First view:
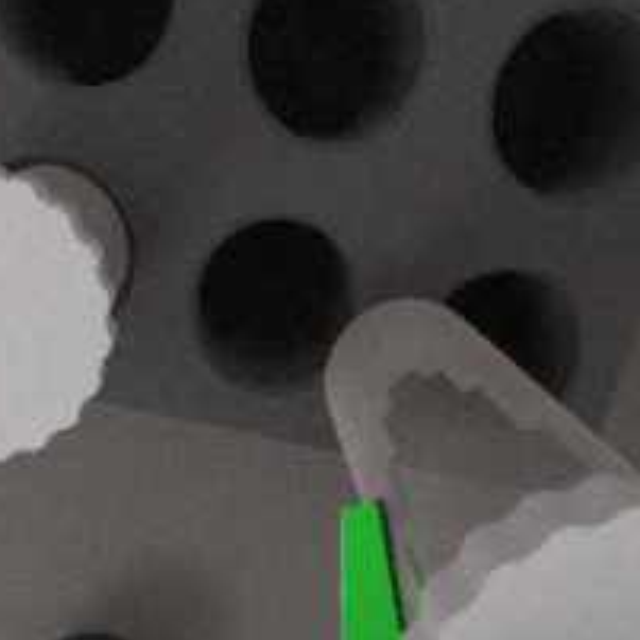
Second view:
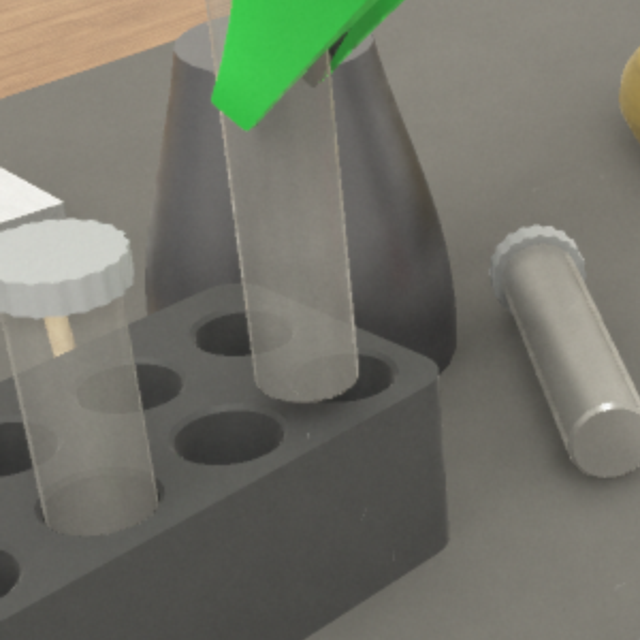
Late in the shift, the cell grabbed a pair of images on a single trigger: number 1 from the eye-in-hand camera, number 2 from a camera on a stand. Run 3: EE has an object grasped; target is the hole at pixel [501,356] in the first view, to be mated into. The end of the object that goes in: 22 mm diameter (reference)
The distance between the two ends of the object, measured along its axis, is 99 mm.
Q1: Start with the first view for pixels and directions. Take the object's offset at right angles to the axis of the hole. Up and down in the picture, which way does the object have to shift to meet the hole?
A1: Up

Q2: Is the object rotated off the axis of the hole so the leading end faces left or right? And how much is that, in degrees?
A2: 0°
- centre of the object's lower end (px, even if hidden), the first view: [403, 379]
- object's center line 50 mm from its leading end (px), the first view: [475, 485]
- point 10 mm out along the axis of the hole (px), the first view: [517, 370]
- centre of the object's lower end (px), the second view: [307, 379]
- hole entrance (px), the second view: [342, 374]
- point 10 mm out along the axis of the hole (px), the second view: [338, 334]
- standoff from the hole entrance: 6.6 mm
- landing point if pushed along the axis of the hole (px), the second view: [310, 406]
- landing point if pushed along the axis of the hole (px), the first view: [397, 369]
